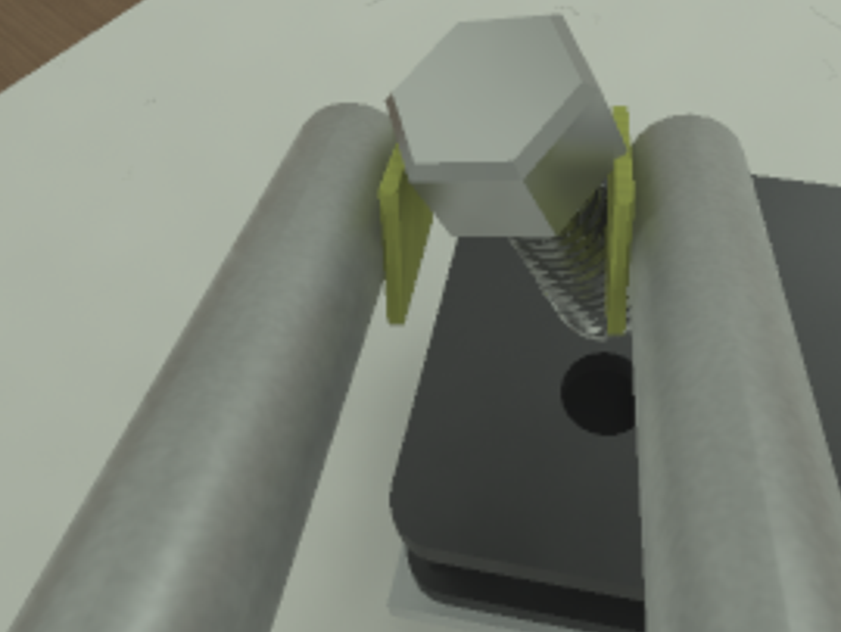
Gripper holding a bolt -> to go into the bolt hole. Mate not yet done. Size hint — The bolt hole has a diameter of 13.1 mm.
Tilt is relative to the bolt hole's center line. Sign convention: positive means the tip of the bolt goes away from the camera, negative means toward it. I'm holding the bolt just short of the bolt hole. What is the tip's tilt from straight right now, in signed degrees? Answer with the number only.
4
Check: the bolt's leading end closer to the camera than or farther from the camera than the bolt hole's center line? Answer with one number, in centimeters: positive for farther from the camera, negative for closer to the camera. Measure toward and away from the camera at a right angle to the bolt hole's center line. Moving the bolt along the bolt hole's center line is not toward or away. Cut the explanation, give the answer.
-0.2
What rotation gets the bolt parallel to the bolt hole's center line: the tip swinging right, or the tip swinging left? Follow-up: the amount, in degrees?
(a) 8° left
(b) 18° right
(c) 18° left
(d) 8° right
c
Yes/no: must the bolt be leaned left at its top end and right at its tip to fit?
no
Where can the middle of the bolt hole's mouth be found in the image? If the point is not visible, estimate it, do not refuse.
(605, 392)
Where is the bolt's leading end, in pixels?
(606, 297)
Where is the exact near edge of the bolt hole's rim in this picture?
(601, 435)
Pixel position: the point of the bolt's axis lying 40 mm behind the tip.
(490, 99)
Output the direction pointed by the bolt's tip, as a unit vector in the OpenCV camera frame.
[0.33, 0.56, 0.76]
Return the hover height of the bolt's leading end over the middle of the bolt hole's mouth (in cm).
3.0 cm
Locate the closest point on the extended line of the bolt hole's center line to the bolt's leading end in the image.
(616, 287)
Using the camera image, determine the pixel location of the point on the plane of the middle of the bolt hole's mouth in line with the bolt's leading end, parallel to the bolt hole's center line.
(596, 402)
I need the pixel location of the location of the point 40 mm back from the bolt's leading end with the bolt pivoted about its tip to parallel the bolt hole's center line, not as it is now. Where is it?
(627, 73)
